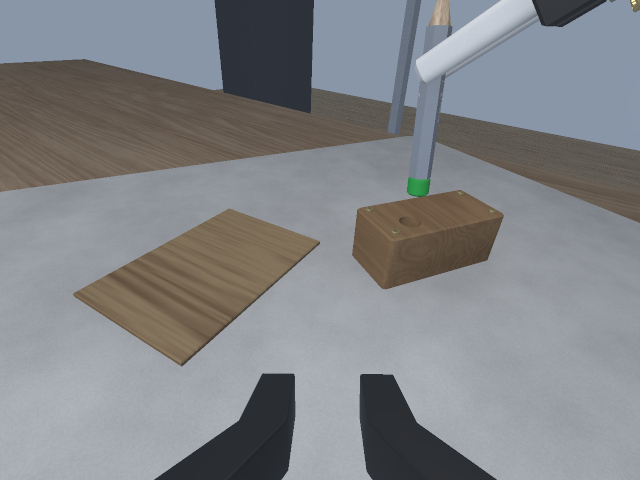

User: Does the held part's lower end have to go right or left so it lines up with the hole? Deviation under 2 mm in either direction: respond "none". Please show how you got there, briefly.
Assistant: Bottom at (417, 194), hole at (410, 221)
Gap along the axis ≈ 16.1 mm
Pushed straight in, it lands at (411, 221)
Its miss has a component of 1.3 px right
Scale that way ≈ 1.95 px/mm
Offset = 1.3 / 1.95 = 0.7 mm
So: none
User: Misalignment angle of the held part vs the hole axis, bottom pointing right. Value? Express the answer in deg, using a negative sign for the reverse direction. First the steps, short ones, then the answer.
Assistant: Bottom at (417, 194)
50 mm back along its center line: (431, 85)
If it were straight, that would be at (440, 87)
The difference has a component of 8.8 px left
At about 2.38 px/mm, that's 8.8 / 2.38 = 3.7 mm
Its tail end leans asin(3.7 / 50) = 4° that way, so its bottom points right
So: 4
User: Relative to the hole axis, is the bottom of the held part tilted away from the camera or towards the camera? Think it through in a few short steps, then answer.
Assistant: If it were straight, the held part would be seen about 66° from end-on
It's seen about 73° from end-on
Its tail end leans 73 - 66 = 7° away from the camera, so its bottom points towards the camera
So: Towards
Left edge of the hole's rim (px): (399, 219)
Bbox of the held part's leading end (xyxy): [408, 191, 426, 196]
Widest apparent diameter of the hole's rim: 23 px
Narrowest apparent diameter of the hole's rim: 10 px
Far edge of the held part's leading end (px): (417, 191)
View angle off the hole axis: 62°
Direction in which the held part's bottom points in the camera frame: [-0.01, 0.90, 0.43]
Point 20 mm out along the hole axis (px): (417, 186)
